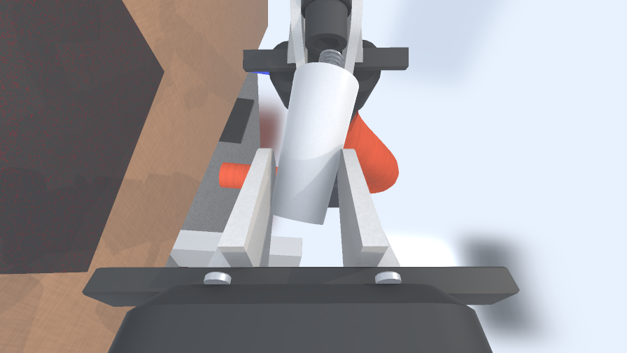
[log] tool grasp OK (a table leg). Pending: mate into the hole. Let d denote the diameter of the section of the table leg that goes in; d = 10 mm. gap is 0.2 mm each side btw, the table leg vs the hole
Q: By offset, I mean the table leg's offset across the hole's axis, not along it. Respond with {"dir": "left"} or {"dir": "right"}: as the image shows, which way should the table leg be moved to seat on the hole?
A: {"dir": "left"}
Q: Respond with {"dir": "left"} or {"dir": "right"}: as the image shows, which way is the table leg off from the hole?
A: {"dir": "right"}
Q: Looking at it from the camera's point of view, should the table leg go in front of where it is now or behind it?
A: behind
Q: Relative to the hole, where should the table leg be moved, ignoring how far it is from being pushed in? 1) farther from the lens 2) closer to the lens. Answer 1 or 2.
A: 1
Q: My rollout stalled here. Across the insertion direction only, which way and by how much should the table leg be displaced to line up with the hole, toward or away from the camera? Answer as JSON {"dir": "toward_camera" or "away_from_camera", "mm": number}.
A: {"dir": "away_from_camera", "mm": 1.9}
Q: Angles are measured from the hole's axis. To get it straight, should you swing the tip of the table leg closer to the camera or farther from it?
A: closer
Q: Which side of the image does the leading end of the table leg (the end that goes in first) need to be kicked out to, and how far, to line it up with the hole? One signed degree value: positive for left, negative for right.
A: 11°
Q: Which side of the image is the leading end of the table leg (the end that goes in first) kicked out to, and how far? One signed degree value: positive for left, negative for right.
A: -11°
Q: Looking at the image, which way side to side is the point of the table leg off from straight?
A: Right
